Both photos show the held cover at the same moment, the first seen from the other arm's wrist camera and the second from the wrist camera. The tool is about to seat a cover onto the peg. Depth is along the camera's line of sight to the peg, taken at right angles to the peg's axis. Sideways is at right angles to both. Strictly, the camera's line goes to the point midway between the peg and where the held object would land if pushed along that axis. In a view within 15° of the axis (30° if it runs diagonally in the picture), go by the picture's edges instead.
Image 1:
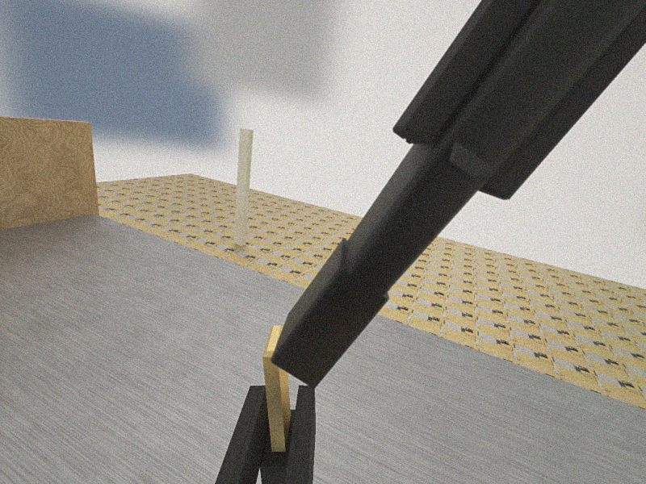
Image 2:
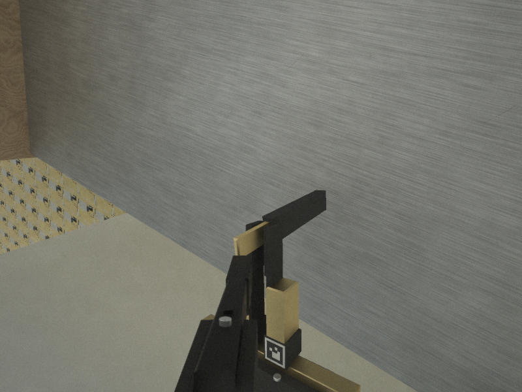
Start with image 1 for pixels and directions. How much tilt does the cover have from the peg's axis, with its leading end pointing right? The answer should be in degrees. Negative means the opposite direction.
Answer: -34
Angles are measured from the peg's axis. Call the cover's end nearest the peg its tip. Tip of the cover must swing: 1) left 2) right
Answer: 2
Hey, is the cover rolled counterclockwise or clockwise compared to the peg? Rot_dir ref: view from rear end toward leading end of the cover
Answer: Clockwise
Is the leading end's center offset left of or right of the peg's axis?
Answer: Right
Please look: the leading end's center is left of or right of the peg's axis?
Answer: Right
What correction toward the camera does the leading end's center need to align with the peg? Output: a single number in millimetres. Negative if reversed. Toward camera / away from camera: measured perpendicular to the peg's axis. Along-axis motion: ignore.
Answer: -11.0
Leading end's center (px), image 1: [299, 347]
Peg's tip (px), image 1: [274, 337]
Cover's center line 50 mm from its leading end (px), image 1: [450, 152]
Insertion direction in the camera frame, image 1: [0.02, 0.94, 0.34]
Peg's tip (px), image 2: [235, 249]
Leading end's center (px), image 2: [242, 271]
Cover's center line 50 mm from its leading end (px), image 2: [229, 339]
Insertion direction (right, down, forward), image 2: [0.59, -0.22, 0.78]
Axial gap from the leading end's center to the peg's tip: 4.6 mm
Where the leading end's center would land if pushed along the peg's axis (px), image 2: [247, 267]
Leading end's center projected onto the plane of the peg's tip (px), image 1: [300, 364]
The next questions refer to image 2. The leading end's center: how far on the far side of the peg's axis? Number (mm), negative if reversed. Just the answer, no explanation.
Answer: -0.6
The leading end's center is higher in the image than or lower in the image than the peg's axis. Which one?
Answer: Lower
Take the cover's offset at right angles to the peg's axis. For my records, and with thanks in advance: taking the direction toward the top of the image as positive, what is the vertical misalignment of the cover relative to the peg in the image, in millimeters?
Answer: -12.4 mm
